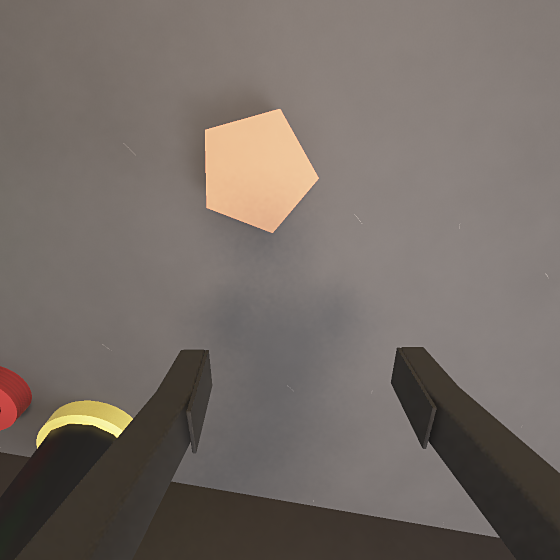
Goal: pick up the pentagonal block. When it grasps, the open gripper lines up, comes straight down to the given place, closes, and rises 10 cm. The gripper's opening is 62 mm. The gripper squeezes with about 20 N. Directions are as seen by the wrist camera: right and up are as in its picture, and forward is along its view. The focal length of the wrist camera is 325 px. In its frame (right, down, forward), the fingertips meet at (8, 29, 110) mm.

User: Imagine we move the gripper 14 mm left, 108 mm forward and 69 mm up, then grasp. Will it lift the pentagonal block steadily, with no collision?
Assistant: No

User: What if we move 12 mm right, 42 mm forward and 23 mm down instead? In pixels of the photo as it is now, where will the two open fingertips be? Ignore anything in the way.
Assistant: (256, 392) and (388, 390)

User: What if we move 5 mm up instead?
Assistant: (210, 354) and (393, 351)

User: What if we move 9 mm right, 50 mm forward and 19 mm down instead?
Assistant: (251, 378) and (377, 376)

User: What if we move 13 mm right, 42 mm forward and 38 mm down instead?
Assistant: (257, 425) and (389, 422)

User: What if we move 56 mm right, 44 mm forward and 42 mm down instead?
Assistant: (350, 432) and (479, 430)

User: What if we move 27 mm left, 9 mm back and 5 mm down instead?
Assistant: (116, 391) and (317, 388)

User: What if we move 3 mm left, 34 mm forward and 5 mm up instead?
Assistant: (220, 335) and (360, 334)

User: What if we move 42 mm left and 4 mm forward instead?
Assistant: (94, 364) and (271, 362)
